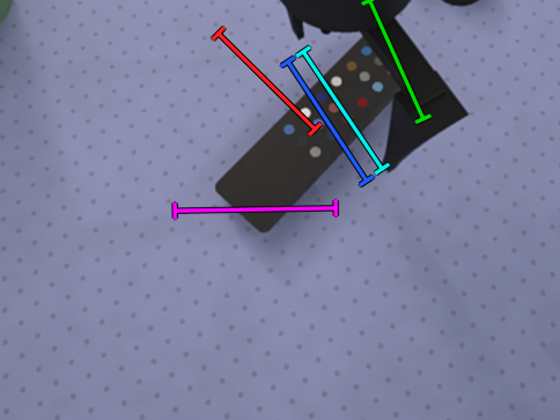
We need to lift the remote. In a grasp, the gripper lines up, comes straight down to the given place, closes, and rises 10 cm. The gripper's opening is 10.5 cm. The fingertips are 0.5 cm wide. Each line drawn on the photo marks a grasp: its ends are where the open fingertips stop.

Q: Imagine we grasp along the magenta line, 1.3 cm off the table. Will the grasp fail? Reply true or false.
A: true
